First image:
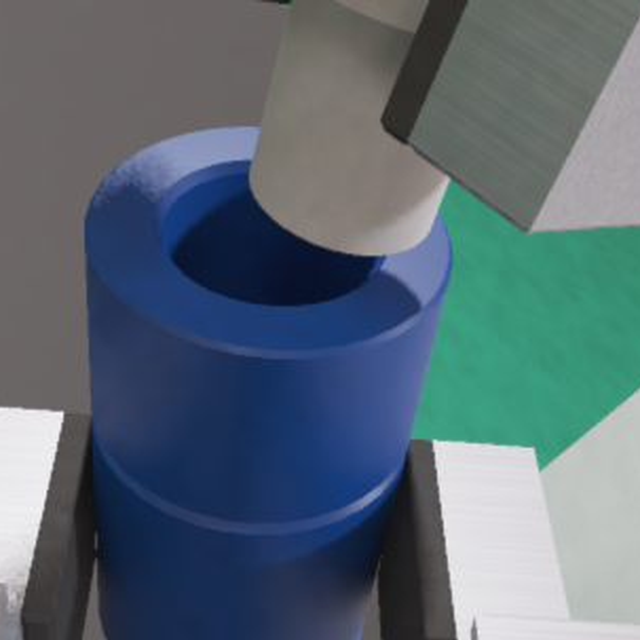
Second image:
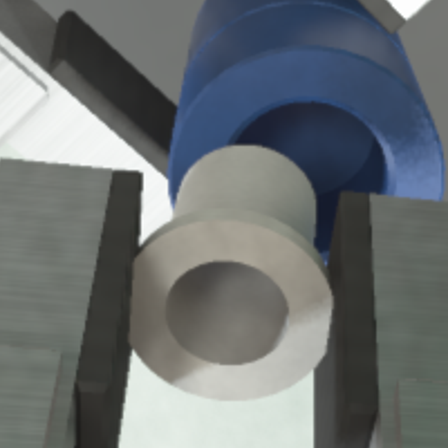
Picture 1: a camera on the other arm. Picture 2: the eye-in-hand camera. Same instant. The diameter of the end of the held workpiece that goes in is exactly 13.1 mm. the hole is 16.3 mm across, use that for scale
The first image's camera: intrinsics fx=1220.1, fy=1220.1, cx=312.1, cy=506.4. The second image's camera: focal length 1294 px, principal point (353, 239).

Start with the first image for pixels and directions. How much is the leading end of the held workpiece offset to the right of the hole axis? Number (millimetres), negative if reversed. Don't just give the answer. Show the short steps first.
Leading end at (341, 195), hole at (271, 228)
Gap along the axis ≈ 6.3 mm
Pushed straight in, it lands at (330, 267)
Its miss has a component of 63.4 px to the right
Scale that way ≈ 13.57 px/mm
Offset = 63.4 / 13.57 = 4.7 mm
Answer: +4.7
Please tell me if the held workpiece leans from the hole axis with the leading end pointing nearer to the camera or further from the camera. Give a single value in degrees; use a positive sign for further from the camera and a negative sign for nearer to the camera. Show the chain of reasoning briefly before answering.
If it were straight, the held workpiece would be seen about 55° from end-on
It's seen about 58° from end-on
Its rear end leans 58 - 55 = 3° further from the camera, so its leading end points nearer to the camera
Answer: -3
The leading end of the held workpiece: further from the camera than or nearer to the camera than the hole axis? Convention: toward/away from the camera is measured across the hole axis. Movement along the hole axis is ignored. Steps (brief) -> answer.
The first image: leading end at (341, 195), hole at (271, 228)
The second image: leading end at (247, 207), hole at (307, 182)
Let g be the gap along the axis, d the offset away from the first image's camera, and s the offset to the right in the first image
s ≈ 4.7 mm
In the first image it looks 2.8 mm out along the axis: 0.8 g + 0.6 d - 0.02 s = 2.8
In the second image it looks -5.9 mm across the axis (right is positive): 0.55 d - 0.83 s = -5.9
Solving: g = 6.3 mm, d = -3.6 mm
Answer: nearer
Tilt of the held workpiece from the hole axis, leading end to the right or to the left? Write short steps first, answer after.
Leading end at (341, 195)
10 mm back along its center line: (383, 63)
If it were straight, that would be at (362, 61)
The difference has a component of 21.3 px to the right
At about 15.89 px/mm, that's 21.3 / 15.89 = 1.3 mm
Its rear end leans asin(1.3 / 10) = 7° that way, so its leading end points to the left
Answer: left
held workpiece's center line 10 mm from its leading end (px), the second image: (237, 261)
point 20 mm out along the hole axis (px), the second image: (315, 265)
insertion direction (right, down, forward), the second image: [-0.07, -0.39, 0.92]
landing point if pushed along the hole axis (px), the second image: (247, 184)
